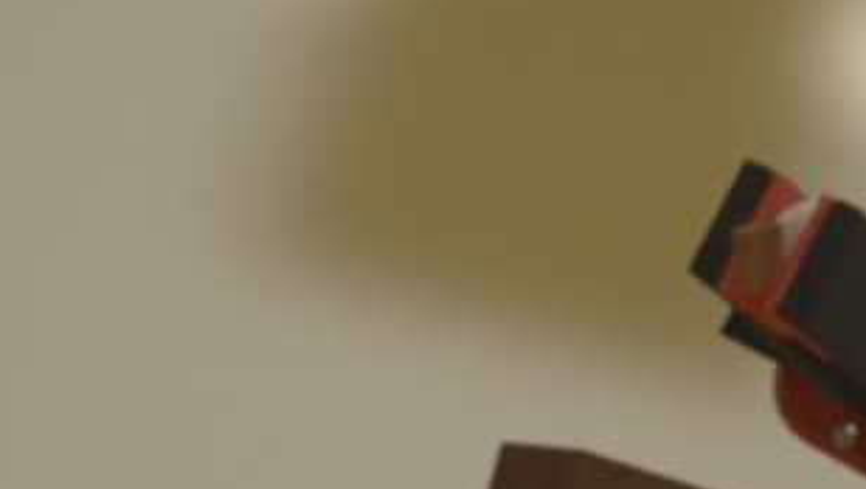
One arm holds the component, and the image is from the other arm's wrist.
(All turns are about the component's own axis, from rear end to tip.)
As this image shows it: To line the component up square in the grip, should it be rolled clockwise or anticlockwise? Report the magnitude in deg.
18° clockwise
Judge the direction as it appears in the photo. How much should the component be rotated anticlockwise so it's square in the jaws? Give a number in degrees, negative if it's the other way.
-18
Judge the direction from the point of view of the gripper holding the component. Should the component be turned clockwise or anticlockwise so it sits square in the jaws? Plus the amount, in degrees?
18° anticlockwise
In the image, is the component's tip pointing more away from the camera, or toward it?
toward
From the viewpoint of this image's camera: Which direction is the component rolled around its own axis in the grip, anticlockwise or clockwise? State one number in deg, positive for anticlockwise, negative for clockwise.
18
